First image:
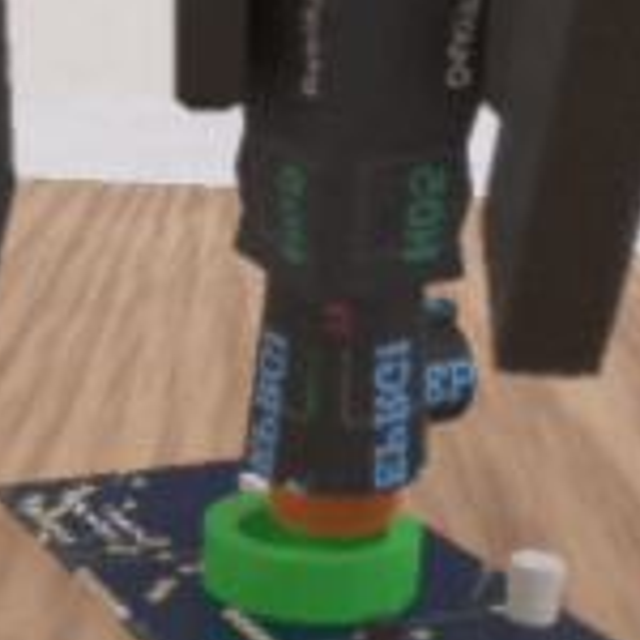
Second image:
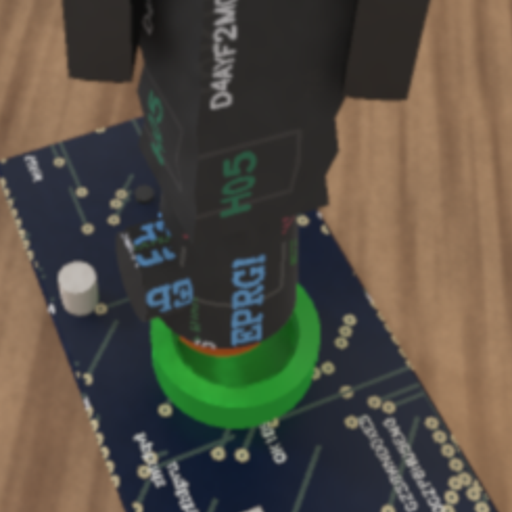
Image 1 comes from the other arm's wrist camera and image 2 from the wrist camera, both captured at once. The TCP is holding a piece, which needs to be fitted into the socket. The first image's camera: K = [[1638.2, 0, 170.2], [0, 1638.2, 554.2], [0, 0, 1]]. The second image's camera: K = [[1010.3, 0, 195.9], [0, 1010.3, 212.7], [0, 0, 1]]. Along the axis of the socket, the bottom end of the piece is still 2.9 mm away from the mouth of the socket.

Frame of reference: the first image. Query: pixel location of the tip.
(332, 503)
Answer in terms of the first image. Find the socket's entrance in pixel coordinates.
(312, 522)
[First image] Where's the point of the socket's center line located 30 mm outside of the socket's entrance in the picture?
(327, 283)
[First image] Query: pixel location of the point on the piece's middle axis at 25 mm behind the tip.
(343, 311)
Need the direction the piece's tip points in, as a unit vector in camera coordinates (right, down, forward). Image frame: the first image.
[0.00, 0.87, 0.49]
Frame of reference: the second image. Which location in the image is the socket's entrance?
(235, 329)
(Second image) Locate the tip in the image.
(221, 315)
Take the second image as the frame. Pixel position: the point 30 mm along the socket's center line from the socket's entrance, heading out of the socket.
(241, 220)
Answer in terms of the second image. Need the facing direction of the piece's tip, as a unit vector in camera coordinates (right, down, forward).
[-0.03, 0.69, 0.73]
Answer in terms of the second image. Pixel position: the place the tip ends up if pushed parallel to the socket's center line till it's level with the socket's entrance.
(221, 324)
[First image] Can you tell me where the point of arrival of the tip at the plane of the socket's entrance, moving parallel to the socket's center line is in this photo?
(331, 525)
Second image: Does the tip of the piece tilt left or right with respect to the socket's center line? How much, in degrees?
1.3° left
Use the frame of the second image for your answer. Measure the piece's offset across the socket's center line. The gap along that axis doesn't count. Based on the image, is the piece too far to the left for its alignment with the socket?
Yes
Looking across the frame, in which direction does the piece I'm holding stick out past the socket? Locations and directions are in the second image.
To the left.
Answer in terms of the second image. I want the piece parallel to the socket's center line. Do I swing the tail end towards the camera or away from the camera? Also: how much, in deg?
7.8° towards
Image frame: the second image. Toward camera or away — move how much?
0.8 mm toward the camera.
